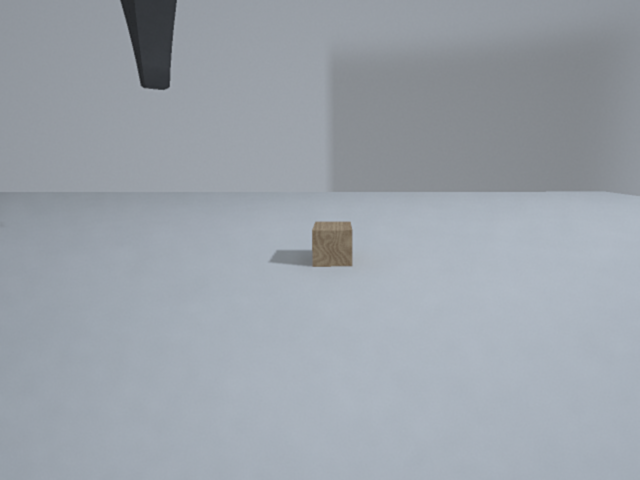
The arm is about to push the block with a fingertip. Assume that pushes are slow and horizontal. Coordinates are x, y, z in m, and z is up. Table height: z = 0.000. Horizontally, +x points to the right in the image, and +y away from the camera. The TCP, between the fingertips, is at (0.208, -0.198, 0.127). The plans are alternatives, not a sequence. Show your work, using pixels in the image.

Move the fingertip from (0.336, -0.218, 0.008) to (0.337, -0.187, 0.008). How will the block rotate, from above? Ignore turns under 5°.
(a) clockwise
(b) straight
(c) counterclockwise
Center of mass: (332, 242)
Path: (344, 262) to (343, 253)
Looking along the push, its line passes 0.008 m right of the center of mass.
Pushing on the right turns it counterclockwise.
Answer: c

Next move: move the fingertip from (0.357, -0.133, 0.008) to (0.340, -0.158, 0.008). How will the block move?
Center of mass: (332, 242)
Path: (363, 240) to (345, 245)
The line of the push goes through the center of mass.
That leaves almost no lever to turn it.
Answer: It slides along with almost no turn.

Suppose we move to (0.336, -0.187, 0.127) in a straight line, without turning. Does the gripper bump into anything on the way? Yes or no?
Path of the gripper's tip: (155, 88) to (342, 89)
Height above the table: 0.127 m to 0.127 m
Nothing is in the way.
Answer: No

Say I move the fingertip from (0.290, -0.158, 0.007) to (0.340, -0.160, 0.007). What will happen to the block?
Center of mass: (332, 242)
Path: (285, 247) to (345, 246)
Looking along the push, its line passes 0.015 m left of the center of mass.
Pushing on the left turns it clockwise.
Answer: It slides, and turns clockwise by about 55° (seen from above).

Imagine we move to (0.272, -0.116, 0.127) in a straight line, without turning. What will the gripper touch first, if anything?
Path of the gripper's tip: (155, 88) to (264, 104)
Height above the table: 0.127 m to 0.127 m
Nothing is in the way.
Answer: Nothing
